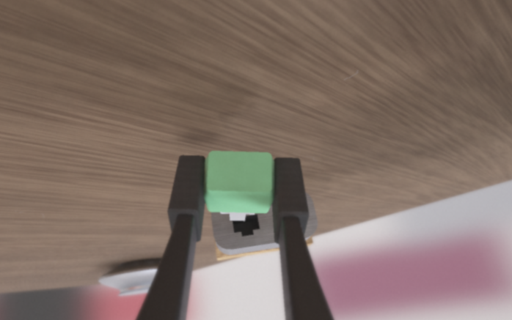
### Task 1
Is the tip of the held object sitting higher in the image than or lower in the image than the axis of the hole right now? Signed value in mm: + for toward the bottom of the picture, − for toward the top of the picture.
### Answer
2.9
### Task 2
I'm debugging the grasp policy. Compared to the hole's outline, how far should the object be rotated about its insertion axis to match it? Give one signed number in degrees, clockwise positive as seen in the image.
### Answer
-10°
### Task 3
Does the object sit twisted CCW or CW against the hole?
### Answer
It sits twisted 10° CW.
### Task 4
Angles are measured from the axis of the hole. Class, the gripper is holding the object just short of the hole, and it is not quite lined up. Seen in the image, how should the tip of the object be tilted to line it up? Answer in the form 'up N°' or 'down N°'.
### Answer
down 2°
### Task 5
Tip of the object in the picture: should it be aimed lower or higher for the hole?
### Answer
lower
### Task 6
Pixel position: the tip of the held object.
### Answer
[237, 204]
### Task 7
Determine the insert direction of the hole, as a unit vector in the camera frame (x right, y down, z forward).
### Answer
[-0.01, 0.34, 0.94]
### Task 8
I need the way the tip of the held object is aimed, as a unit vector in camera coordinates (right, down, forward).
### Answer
[-0.02, 0.31, 0.95]
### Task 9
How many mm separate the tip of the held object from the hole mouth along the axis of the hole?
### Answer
Hard to tell from nearly end-on: about 36 to 54 mm. A side view would settle it.
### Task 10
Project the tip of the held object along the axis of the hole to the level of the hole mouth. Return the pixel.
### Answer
[236, 229]
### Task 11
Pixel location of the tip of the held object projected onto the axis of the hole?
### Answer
[249, 196]
